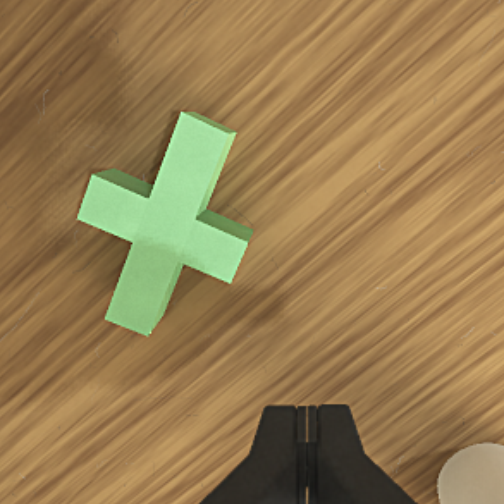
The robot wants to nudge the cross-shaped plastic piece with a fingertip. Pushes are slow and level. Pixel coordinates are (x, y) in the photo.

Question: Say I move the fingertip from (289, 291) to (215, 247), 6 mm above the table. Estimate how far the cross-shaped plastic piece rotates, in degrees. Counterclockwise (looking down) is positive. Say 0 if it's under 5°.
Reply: 0
